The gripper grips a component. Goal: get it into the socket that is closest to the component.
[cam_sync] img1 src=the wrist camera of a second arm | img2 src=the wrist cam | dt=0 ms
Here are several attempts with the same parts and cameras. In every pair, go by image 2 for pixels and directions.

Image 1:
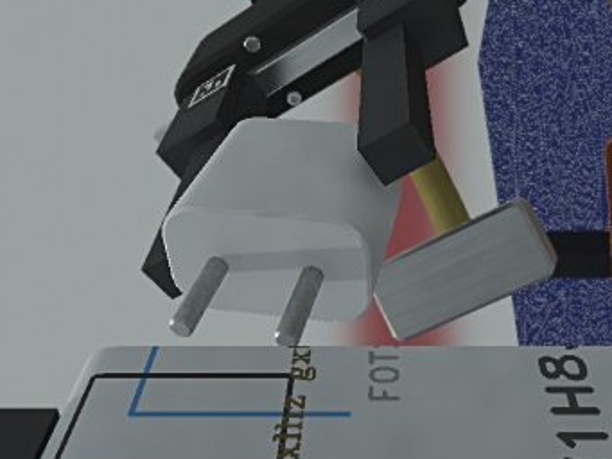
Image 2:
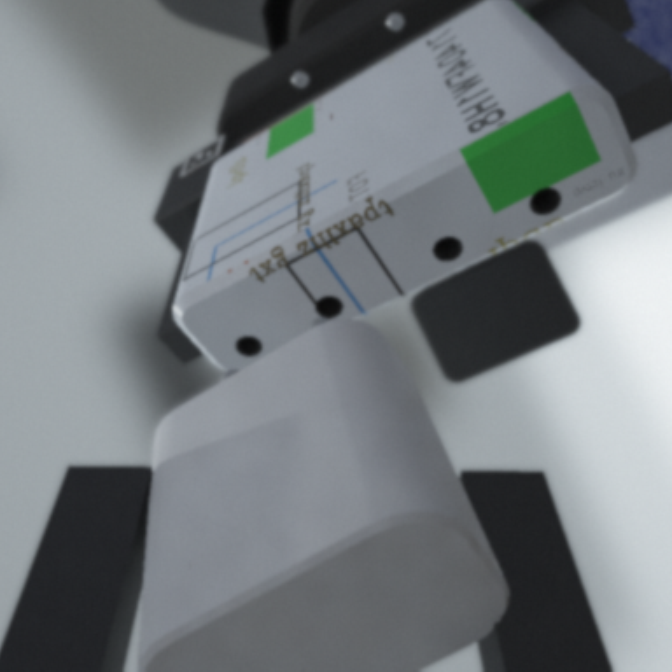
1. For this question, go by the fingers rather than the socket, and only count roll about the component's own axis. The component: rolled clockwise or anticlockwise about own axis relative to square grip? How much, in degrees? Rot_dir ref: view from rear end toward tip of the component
Anticlockwise, 31.4°
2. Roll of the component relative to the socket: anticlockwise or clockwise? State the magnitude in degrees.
Clockwise, 1.4°
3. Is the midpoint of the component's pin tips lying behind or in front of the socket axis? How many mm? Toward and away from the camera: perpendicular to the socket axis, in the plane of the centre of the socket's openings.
In front, 2.7 mm
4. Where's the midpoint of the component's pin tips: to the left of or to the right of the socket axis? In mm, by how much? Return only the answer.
Left, 2.1 mm
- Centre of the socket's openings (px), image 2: [288, 327]
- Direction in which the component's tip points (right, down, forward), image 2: [-0.14, -0.45, 0.88]

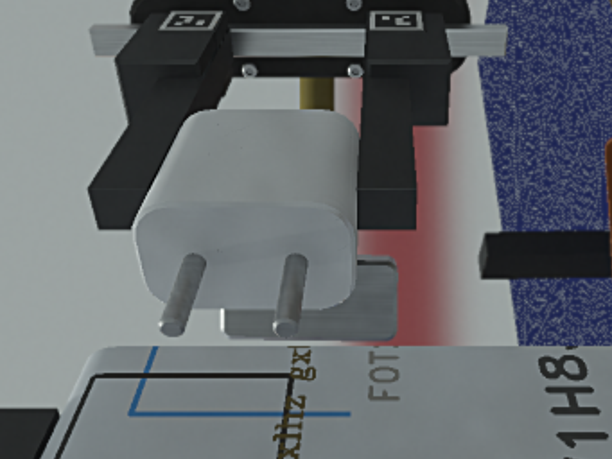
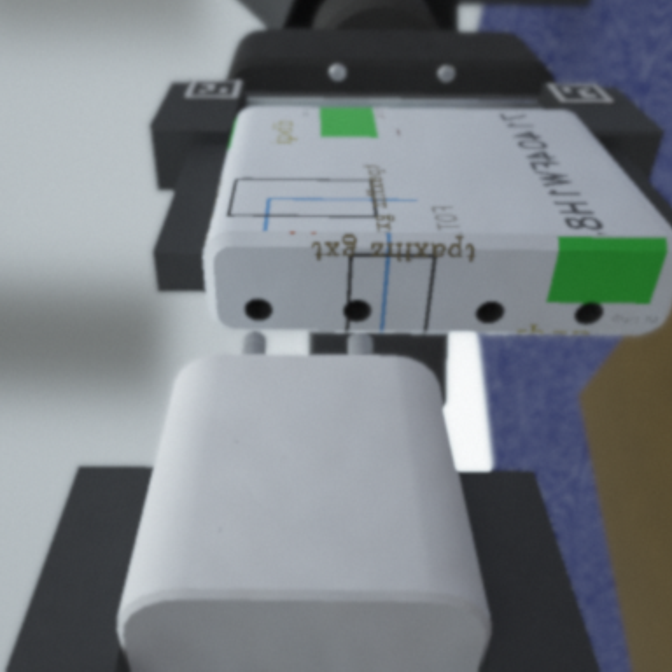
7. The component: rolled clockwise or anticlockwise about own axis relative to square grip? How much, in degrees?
0.0°
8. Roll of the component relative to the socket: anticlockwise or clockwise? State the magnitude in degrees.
0.0°
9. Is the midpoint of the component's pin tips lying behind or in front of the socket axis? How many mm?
0.0 mm
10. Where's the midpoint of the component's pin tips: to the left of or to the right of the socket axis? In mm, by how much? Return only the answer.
0.0 mm
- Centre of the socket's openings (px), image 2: [307, 310]
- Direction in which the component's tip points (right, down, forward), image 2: [0.01, -0.54, 0.84]

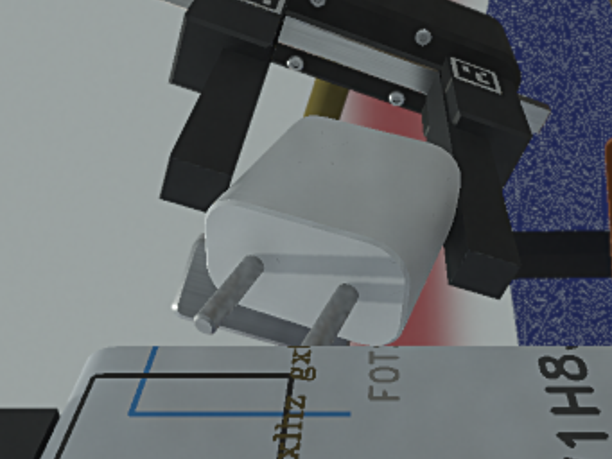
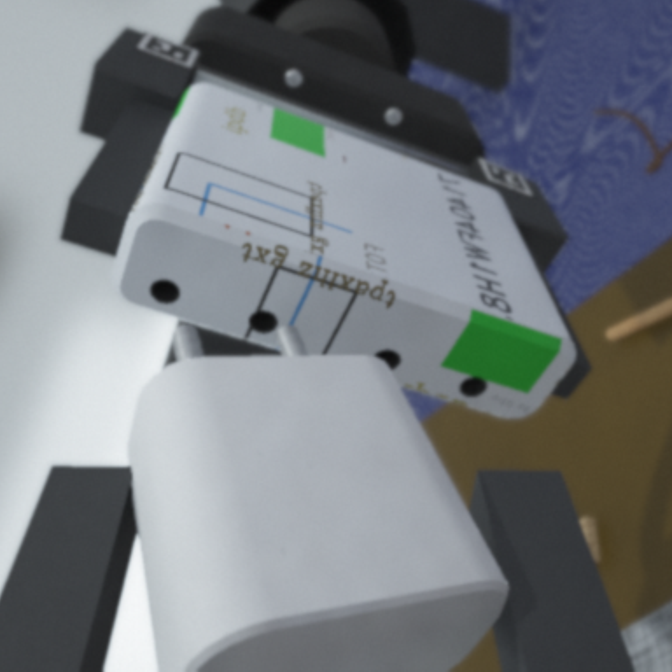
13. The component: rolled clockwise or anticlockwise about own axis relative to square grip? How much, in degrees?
Clockwise, 16.8°
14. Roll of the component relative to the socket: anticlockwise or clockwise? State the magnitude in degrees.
Anticlockwise, 5.1°
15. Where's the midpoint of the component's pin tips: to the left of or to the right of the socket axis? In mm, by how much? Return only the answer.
Right, 4.6 mm
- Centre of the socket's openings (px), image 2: [214, 307]
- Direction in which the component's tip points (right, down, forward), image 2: [-0.31, -0.60, 0.74]

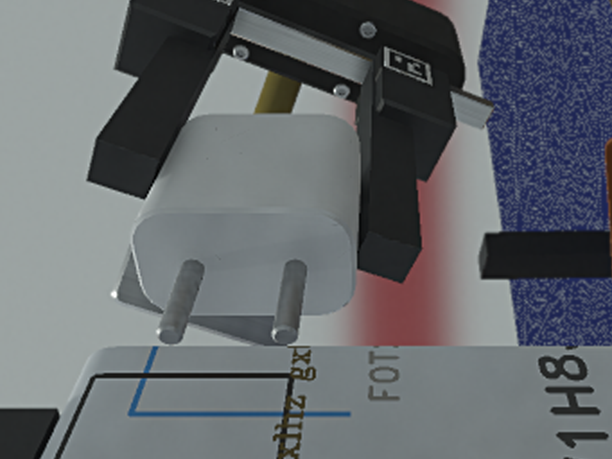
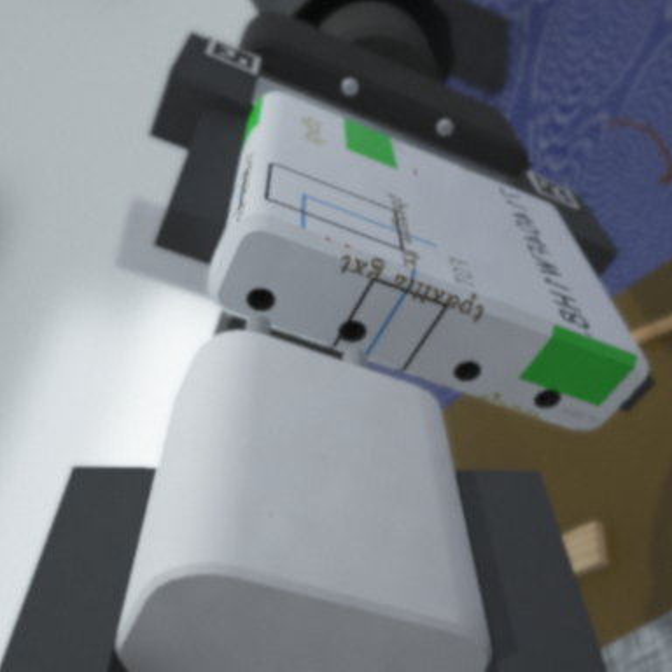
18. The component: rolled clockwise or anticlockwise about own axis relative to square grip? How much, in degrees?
Clockwise, 22.8°
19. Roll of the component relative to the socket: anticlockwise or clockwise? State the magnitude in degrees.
0.0°
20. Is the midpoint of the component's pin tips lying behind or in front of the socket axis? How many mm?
In front, 0.1 mm
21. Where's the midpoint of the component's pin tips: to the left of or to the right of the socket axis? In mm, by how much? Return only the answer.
Right, 0.1 mm
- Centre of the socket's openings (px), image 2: [307, 315]
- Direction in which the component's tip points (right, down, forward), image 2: [0.01, -0.54, 0.84]
